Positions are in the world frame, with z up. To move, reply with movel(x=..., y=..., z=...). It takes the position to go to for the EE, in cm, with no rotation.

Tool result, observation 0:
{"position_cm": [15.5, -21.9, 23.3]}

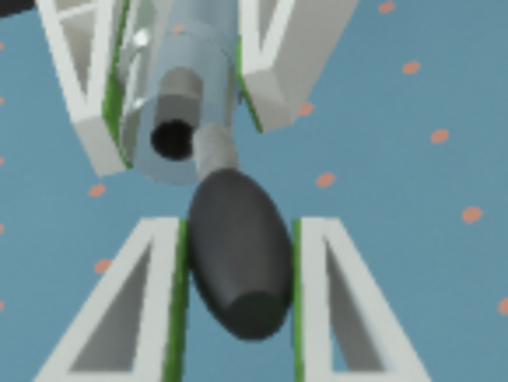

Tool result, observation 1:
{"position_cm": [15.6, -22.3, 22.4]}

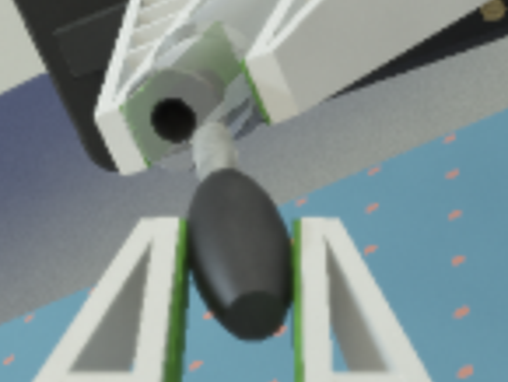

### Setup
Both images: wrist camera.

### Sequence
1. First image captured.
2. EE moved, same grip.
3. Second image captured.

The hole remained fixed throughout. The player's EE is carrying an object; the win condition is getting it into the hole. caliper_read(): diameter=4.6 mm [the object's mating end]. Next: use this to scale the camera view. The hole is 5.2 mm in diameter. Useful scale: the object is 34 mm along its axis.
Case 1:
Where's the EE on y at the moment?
-22.3

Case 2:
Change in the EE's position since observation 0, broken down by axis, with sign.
[0.1, -0.4, -0.9]
